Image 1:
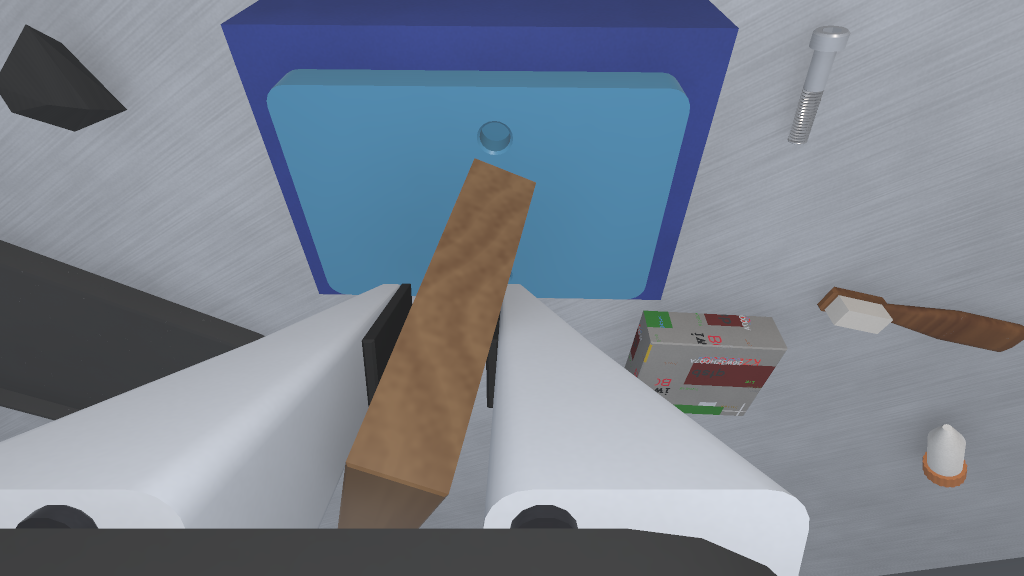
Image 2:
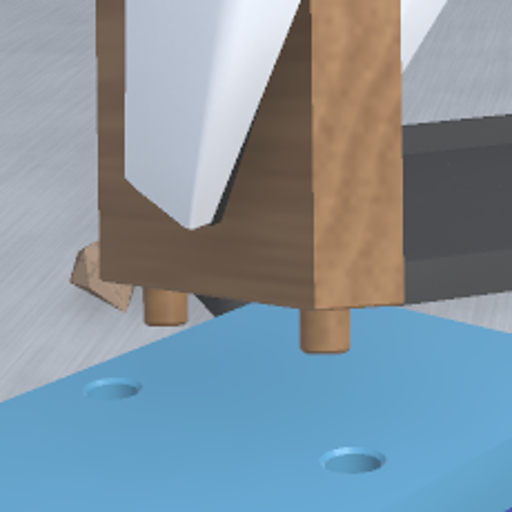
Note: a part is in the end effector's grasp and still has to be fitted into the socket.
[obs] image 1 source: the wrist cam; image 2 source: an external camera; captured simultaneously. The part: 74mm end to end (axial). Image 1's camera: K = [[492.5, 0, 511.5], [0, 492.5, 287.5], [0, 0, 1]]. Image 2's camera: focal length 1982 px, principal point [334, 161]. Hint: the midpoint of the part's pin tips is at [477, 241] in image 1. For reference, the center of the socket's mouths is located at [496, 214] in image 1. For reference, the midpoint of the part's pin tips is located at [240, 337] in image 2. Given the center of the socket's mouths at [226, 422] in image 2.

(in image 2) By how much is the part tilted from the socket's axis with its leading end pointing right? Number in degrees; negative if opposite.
-1

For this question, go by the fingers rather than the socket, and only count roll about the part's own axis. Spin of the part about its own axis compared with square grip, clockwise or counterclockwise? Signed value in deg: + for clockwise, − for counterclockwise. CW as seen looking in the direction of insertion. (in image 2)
+18

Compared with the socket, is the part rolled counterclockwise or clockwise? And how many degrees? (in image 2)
clockwise, 19°

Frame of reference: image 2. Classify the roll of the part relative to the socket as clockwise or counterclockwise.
clockwise

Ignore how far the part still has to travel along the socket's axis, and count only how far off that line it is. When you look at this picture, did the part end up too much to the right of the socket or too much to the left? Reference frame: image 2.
right

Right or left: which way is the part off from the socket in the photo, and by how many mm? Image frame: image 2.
Right, 2.4 mm

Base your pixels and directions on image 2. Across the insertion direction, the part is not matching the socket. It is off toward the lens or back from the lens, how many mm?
Back from the lens, 4.4 mm.

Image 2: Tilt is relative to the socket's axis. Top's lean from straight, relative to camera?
13° away from the camera.

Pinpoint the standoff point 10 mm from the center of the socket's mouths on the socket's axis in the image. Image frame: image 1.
[495, 235]

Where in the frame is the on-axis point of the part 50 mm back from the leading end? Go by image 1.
[419, 405]

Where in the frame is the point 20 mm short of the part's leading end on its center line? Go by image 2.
[238, 202]

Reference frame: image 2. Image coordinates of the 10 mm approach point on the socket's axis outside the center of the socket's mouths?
[224, 358]

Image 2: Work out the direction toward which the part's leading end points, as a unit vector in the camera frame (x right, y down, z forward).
[0.01, 1.00, 0.02]

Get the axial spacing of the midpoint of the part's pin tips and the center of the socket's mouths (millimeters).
11.5 mm

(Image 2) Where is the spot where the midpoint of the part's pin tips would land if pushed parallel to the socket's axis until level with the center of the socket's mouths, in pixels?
[242, 411]

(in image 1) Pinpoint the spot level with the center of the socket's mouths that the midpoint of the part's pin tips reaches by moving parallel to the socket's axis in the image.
[480, 217]

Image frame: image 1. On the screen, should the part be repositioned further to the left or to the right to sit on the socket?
It should be repositioned further to the right.

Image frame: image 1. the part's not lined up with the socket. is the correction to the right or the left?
to the right
